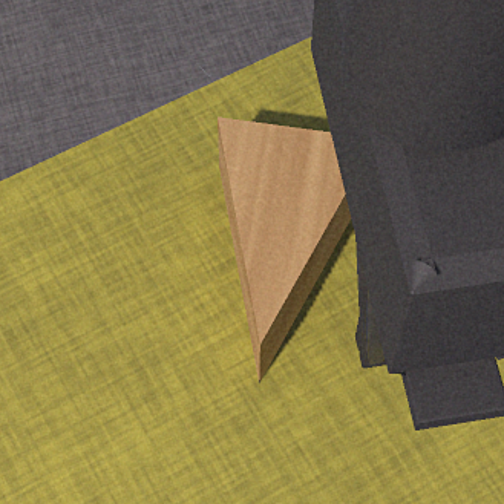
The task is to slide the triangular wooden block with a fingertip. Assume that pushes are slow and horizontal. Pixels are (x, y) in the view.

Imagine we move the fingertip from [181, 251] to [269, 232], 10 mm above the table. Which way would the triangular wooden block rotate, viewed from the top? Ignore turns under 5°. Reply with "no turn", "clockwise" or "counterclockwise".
no turn
